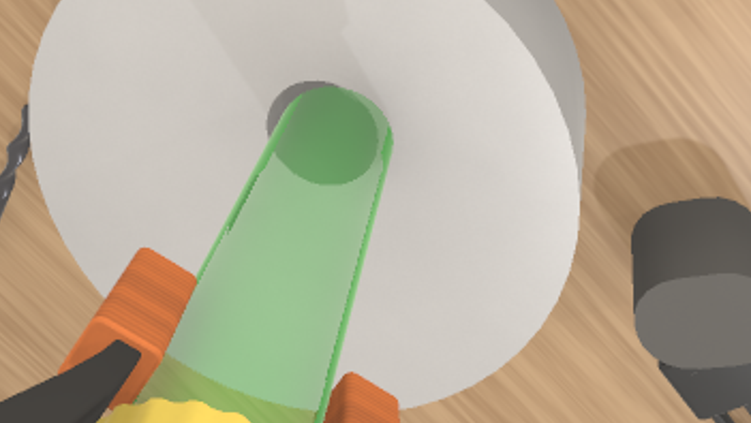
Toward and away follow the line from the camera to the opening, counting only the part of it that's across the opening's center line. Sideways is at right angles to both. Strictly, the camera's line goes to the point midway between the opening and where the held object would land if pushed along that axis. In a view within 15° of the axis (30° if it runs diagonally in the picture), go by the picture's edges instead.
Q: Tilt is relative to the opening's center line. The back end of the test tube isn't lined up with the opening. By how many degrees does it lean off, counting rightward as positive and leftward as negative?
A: +6°
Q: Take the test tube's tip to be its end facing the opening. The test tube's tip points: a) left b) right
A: a
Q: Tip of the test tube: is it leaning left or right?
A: Left.
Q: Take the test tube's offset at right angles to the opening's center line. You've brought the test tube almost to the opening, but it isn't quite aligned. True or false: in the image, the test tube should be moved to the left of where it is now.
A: True
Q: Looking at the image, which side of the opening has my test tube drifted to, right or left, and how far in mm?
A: Right, 3.0 mm
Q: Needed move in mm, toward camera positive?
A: -3.0 mm
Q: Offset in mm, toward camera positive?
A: 3.0 mm
